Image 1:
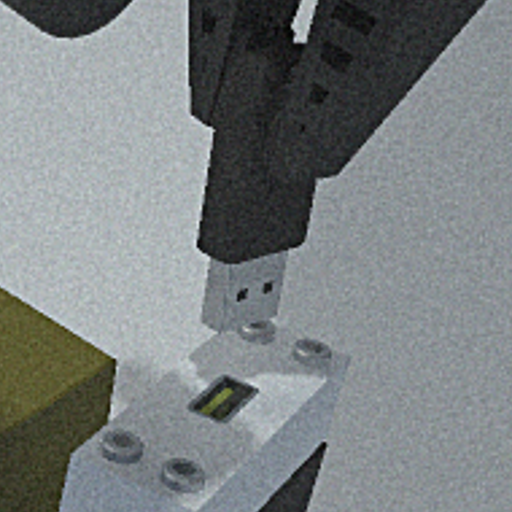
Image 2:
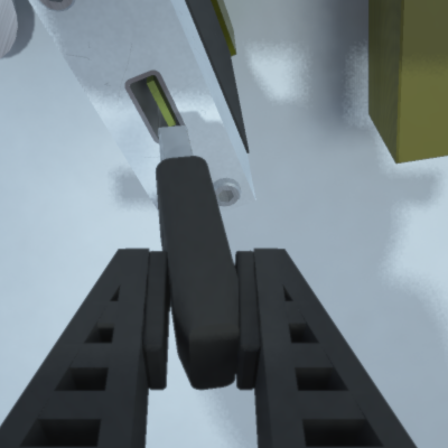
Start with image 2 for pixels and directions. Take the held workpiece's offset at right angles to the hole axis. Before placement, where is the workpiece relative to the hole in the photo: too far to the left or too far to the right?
It's too far to the right.

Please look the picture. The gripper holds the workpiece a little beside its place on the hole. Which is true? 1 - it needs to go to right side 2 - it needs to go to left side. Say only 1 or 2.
2

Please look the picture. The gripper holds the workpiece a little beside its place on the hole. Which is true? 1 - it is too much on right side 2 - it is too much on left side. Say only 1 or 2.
1

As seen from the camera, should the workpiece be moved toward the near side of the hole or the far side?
near

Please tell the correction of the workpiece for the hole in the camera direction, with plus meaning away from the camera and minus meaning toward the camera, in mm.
-2 mm

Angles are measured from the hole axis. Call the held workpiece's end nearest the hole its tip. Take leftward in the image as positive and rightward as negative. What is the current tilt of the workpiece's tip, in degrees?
5°

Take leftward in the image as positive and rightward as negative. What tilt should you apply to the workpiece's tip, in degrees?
-5°

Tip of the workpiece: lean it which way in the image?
Right

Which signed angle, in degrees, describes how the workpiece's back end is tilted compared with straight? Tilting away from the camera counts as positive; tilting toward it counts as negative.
-2°

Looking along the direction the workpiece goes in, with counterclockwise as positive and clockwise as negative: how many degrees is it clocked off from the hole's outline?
-21°

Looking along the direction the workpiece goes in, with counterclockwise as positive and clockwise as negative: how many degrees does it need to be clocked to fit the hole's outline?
21°
